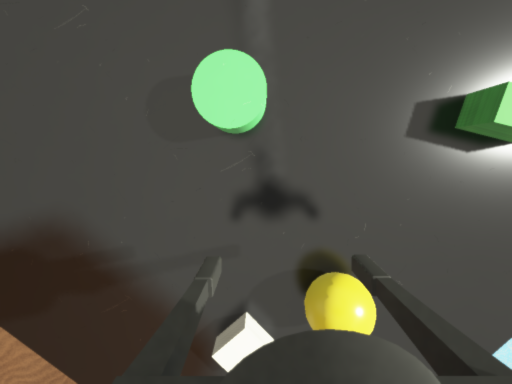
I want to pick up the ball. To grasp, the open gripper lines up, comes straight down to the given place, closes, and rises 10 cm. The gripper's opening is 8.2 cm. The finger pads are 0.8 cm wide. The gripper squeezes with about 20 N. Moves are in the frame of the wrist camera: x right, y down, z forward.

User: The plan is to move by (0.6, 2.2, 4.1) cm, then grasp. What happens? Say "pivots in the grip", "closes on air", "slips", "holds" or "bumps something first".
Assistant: bumps something first

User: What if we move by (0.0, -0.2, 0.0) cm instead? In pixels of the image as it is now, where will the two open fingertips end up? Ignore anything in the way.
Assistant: (221, 261) and (351, 260)

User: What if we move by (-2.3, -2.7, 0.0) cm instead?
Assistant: (185, 222) and (314, 220)

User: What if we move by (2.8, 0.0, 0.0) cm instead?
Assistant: (265, 264) and (395, 262)

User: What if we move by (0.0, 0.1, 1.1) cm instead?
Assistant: (223, 261) and (345, 259)

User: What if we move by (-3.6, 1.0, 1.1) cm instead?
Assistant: (170, 274) and (291, 273)

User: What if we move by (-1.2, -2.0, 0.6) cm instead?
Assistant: (205, 231) and (329, 229)

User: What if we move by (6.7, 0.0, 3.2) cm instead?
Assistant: (314, 252) and (423, 250)

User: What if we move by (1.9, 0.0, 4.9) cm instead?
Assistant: (252, 247) and (351, 246)
